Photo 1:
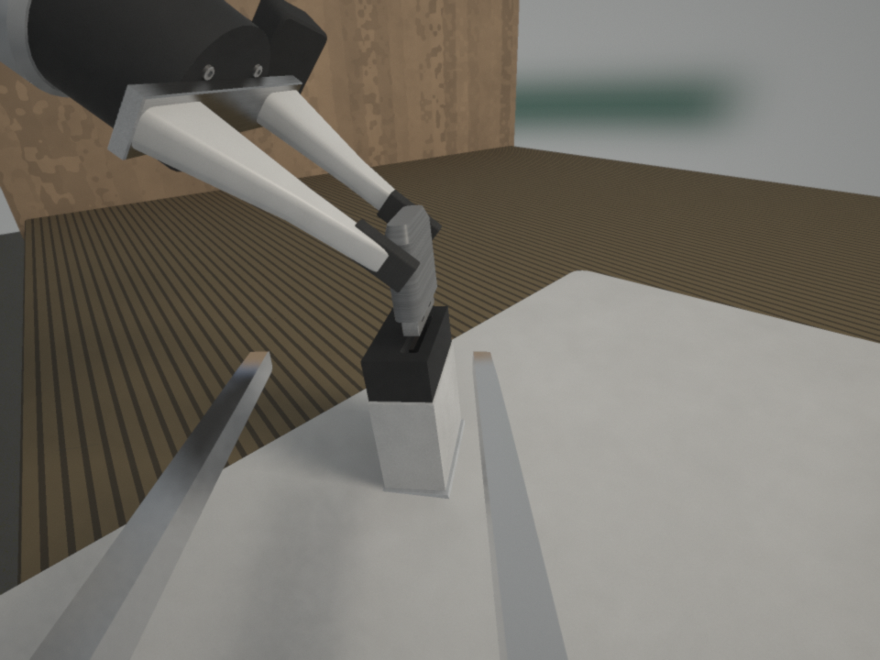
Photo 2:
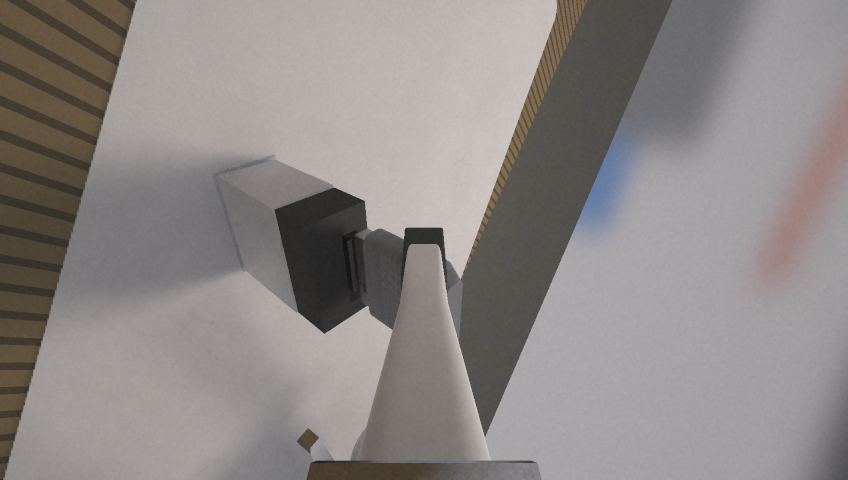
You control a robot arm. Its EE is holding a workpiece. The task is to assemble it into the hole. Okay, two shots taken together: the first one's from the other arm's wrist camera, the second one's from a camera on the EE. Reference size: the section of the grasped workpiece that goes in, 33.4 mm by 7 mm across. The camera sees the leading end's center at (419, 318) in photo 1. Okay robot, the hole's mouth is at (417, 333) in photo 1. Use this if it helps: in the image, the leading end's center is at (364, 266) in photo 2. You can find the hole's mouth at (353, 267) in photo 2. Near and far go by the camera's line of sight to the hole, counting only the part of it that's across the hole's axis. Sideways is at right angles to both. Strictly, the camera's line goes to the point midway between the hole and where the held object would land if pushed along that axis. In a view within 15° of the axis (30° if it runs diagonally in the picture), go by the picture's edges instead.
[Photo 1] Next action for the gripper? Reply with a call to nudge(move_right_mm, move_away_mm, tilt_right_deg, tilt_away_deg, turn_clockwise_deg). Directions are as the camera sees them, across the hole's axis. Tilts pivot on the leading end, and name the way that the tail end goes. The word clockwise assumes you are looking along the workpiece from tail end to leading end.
nudge(-1.8, -2.5, 0, 0, 0)
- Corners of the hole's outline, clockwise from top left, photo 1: (417, 316), (433, 315), (417, 352), (399, 352)
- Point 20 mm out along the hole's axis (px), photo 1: (411, 291)
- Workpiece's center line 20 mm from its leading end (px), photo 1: (414, 275)
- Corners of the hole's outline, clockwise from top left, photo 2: (341, 236), (357, 229), (364, 295), (350, 303)
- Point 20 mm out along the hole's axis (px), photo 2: (386, 287)
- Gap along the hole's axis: 6 mm
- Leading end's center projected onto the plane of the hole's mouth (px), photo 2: (355, 261)
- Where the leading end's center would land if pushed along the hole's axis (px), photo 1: (421, 329)
